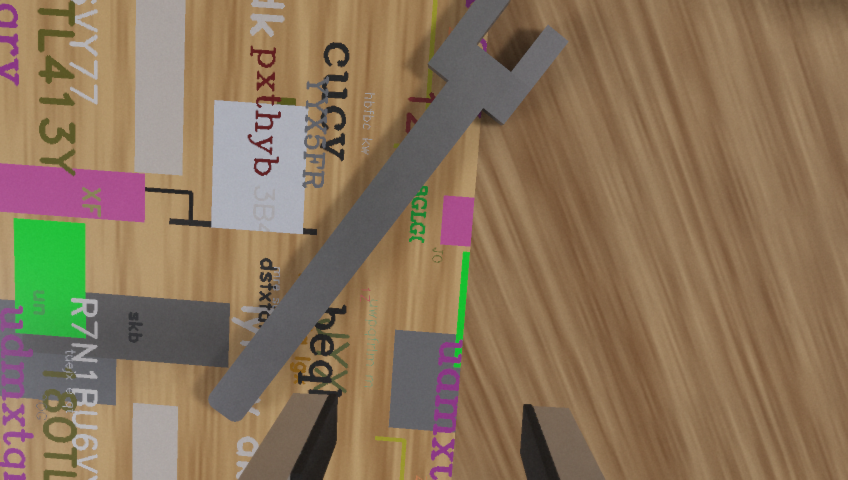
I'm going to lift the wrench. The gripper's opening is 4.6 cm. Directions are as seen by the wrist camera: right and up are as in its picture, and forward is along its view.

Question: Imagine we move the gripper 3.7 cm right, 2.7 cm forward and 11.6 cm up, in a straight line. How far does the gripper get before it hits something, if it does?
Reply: All the way
